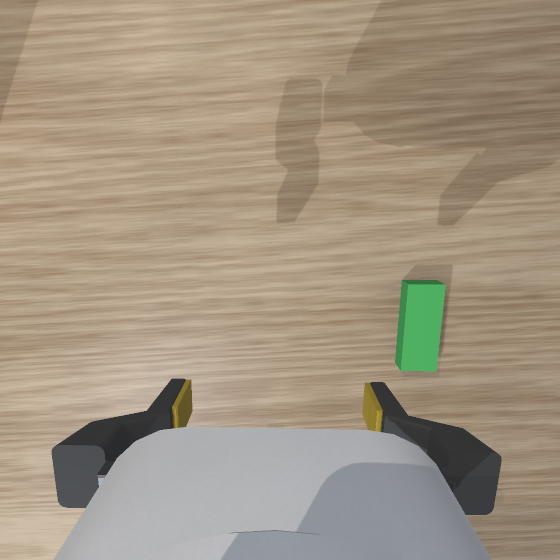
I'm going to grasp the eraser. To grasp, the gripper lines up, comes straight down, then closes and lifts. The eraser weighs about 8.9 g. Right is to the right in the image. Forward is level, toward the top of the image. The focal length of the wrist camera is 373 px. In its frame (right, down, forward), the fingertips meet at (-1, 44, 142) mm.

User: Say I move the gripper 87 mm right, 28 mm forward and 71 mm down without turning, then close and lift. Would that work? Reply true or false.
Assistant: true

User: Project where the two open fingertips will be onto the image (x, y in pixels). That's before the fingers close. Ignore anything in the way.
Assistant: (377, 281) and (495, 283)
